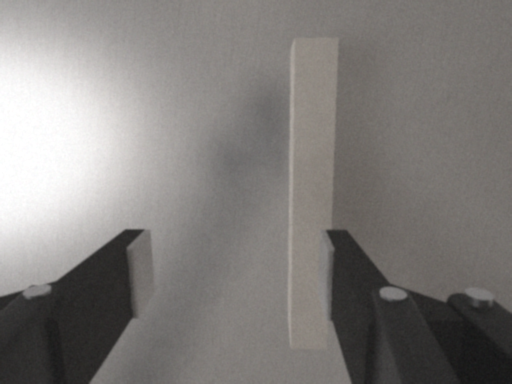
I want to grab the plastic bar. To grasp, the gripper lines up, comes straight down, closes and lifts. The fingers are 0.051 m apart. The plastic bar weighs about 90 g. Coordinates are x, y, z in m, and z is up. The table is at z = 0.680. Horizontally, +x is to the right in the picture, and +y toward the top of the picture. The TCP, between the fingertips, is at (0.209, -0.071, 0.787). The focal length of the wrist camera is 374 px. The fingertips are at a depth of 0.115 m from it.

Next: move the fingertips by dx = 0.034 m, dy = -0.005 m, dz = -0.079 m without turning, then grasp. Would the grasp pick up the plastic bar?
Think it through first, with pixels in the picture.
Open fingertips: (265, 208) and (365, 209)
Their height above the table: 0.028 m
Way in: clear.
The fingers overlap it by 0.003 m from their tips.
Width at the pads: 0.019 m
Once gripped, the pads press on it head-on.
Weight: about 90 g
Center of mass: (308, 200), 0.001 m horizontally from the middle of where it's gripped
The pads can hold that.
Answer: Yes.

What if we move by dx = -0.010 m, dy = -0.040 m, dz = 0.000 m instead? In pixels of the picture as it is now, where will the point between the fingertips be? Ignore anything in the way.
(207, 374)
